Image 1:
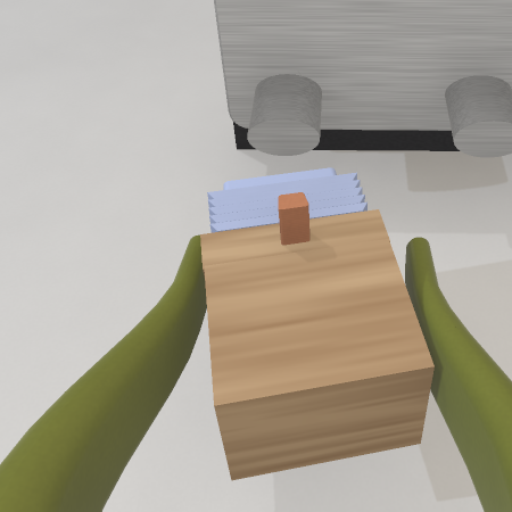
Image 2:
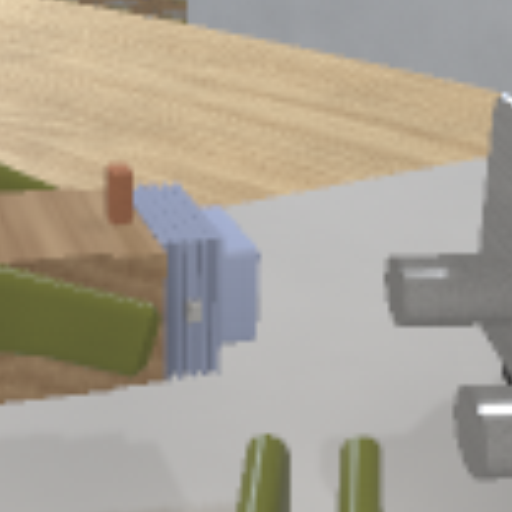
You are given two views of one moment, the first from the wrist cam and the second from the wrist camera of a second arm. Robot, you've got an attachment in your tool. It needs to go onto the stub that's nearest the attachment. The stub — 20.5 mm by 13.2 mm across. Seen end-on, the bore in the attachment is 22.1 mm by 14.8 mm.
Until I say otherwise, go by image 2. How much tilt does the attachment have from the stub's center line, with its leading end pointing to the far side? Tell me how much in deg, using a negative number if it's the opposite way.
11
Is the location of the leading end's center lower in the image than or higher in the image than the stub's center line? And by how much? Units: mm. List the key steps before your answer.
Leading end at [237, 271], stub at [395, 290]
Gap along the axis ≈ 32.0 mm
Pushed straight on, it lands at [399, 268]
Its miss has a component of 21.9 px toward the top of the picture
Scale that way ≈ 4.98 px/mm
Offset = 21.9 / 4.98 = 4.4 mm
Answer: 4.4 mm higher
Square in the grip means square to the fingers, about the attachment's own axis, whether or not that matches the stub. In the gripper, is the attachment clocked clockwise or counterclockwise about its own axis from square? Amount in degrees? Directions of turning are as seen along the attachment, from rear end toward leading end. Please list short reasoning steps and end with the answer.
Across its leading end, its midline runs from [236, 315] to [239, 225]
Square in the fingers, that would run from [236, 315] to [239, 225]
So it's rolled about 0°
Answer: 0°
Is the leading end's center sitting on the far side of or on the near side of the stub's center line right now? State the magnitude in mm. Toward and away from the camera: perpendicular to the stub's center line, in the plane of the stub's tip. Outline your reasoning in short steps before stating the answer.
Image 2: leading end at [237, 271], stub at [395, 290]
Image 1: leading end at [281, 203], stub at [283, 138]
Let g be the gap along the axis, d the offset away from image 2's camera, and s the offset downward in image 2
s ≈ -4.4 mm
In image 2 it looks 30.4 mm out along the axis: 0.98 g + 0.22 d = 30.4
In image 1 it looks 1.3 mm across the axis (right is positive): -0.86 d + 0.51 s = 1.3
Solving: g = 31.9 mm, d = -4.1 mm
Answer: 4.1 mm to the near side
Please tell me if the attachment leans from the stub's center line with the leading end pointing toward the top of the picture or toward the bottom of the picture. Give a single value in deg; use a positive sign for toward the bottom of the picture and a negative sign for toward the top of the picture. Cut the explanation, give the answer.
-4
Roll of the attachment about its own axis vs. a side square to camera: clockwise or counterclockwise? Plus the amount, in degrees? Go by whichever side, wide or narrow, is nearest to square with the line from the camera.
23° clockwise
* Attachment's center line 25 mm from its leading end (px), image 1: [298, 282]
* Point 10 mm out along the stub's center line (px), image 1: [281, 161]
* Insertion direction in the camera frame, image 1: [0.01, -0.68, 0.74]
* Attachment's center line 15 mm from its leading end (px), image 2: [162, 277]
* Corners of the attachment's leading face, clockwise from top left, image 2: [219, 203], [260, 249], [256, 342], [217, 289]
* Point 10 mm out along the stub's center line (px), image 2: [346, 291]
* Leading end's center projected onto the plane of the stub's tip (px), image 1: [289, 122]
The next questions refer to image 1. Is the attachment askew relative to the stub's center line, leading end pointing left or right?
Left
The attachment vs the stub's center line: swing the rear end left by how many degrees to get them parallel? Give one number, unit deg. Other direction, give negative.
12
